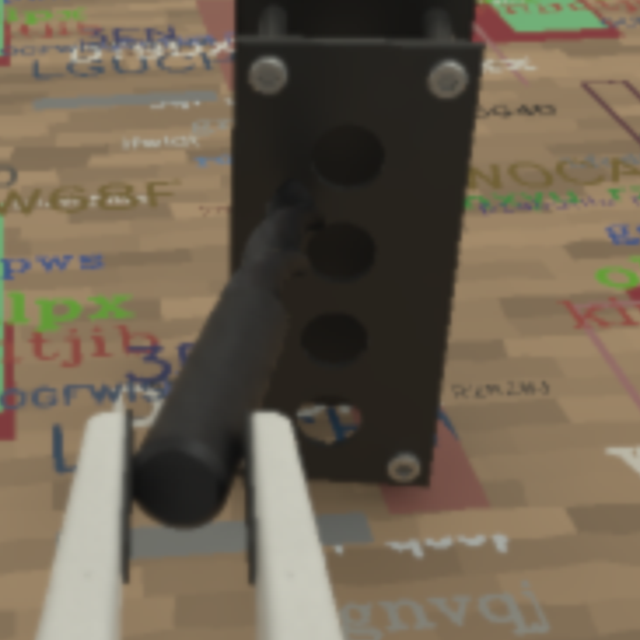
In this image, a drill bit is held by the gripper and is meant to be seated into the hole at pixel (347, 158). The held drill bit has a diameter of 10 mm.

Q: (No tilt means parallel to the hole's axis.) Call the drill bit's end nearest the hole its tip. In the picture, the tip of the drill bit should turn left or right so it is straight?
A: left
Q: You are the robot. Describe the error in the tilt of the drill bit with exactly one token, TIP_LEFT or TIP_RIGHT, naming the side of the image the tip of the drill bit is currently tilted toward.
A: TIP_RIGHT
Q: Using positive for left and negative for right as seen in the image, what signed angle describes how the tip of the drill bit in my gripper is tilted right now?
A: -5°
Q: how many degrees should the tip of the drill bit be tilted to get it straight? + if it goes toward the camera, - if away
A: +12°
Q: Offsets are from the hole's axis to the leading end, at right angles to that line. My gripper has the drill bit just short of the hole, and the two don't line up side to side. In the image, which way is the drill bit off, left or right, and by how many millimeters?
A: Left, 7.8 mm
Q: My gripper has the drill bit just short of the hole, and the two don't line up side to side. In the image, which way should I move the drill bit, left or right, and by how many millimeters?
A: Right, 7.8 mm
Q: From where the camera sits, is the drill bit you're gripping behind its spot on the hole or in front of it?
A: Behind
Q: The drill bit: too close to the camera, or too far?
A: Too far
